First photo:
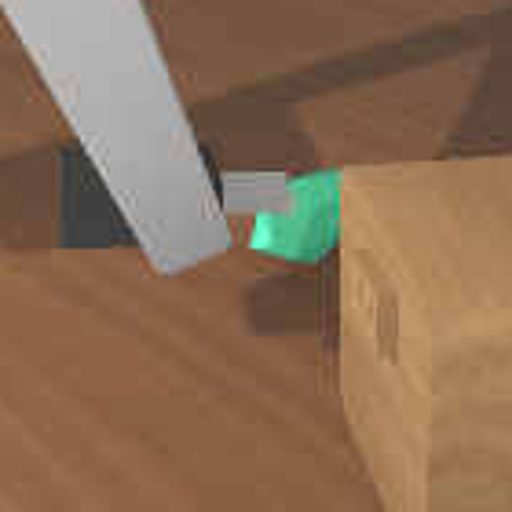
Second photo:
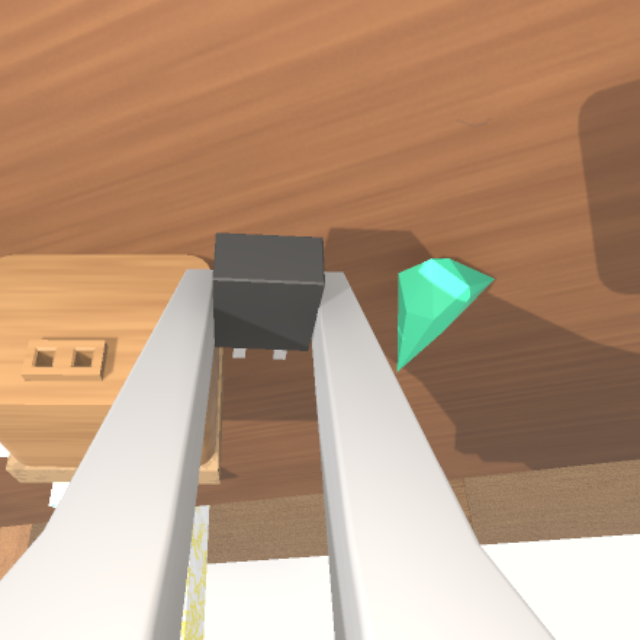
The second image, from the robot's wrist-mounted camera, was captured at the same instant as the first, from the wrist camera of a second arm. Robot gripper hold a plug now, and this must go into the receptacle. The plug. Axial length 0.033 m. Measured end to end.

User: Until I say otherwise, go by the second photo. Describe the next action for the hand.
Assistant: Tilt the plug's tail end 3° farther from the camera, pivoting on its tip. Shift the plug 37.9 mm left and 13.2 mm farther from the camera. Then guide it straight in.
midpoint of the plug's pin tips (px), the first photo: [289, 192]
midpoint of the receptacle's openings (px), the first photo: [363, 301]
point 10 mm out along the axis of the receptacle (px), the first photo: [283, 307]
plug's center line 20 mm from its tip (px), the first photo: [151, 194]
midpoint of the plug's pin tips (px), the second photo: [259, 353]
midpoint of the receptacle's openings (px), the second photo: [63, 357]
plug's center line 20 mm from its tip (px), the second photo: [264, 301]
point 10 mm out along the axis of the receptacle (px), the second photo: [49, 332]
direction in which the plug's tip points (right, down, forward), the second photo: [-0.03, 0.53, 0.85]
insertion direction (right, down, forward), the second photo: [0.01, 0.56, 0.83]
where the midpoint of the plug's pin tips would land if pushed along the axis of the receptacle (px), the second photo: [259, 358]
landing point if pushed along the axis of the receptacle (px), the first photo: [305, 190]
